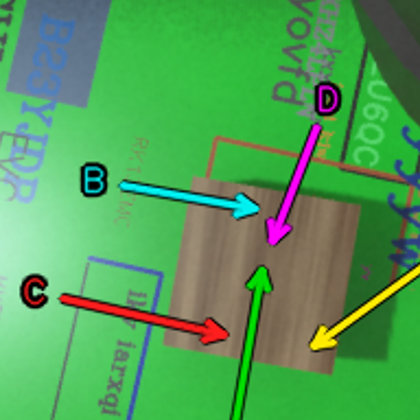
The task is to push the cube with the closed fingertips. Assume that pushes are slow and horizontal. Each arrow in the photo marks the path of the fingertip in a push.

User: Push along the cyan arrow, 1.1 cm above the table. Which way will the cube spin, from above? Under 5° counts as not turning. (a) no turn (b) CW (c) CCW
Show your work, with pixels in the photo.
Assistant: The push goes from (123, 185) to (255, 208).
In the photo, it goes mostly right.
The center of mass is at (261, 272).
The push's line passes above the center of mass.
Pushing right, above the center of mass, turns it clockwise.
Answer: b
